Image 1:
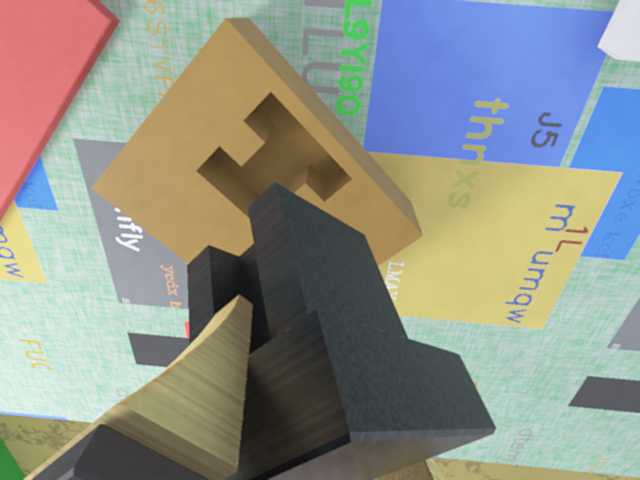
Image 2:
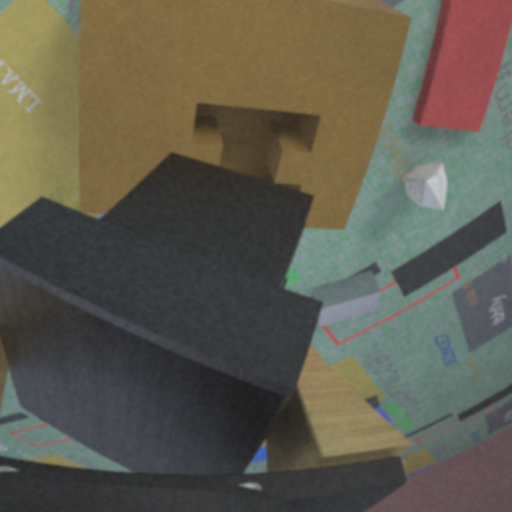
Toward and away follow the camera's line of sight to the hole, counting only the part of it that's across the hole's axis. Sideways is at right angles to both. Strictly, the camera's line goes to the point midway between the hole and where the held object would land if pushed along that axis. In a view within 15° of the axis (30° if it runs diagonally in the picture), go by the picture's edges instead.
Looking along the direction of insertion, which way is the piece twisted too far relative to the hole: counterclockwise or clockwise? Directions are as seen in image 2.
counterclockwise
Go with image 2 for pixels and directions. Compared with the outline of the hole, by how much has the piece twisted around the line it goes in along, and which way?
Anticlockwise, 1.6°.
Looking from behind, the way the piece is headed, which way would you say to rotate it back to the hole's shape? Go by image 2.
Clockwise.
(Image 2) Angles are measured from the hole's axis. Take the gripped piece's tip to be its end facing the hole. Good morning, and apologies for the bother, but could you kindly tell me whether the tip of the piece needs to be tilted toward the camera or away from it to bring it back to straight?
Toward
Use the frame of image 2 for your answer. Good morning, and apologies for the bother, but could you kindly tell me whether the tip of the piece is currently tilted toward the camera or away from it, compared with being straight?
Away
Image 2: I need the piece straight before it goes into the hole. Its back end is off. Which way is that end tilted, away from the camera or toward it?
Toward the camera.
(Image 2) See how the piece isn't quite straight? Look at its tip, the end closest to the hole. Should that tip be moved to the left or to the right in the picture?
Left
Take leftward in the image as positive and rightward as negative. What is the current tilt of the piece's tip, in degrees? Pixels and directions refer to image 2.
-24.2°
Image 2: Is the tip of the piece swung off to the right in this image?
Yes.
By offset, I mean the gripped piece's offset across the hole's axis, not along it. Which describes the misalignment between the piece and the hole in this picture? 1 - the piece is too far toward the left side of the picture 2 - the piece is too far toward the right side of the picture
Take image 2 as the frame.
1
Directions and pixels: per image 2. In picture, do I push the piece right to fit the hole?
Yes
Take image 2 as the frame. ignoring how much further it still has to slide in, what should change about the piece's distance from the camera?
make it farther
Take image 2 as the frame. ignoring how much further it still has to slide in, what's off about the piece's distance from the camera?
it's too close
